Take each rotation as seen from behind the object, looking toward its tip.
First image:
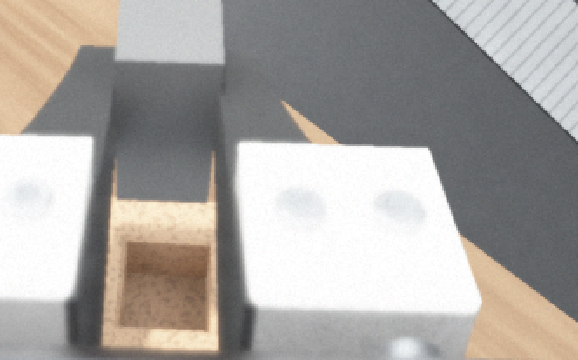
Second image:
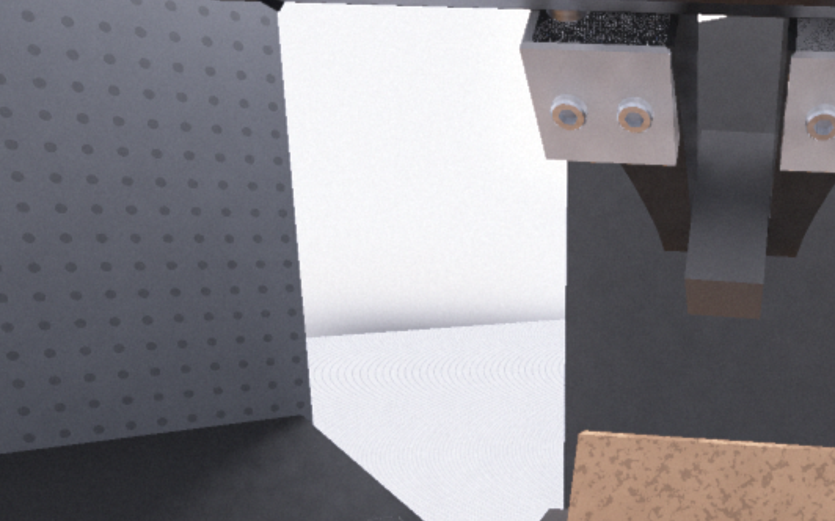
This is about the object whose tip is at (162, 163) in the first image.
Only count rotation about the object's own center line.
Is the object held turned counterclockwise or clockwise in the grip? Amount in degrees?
0°
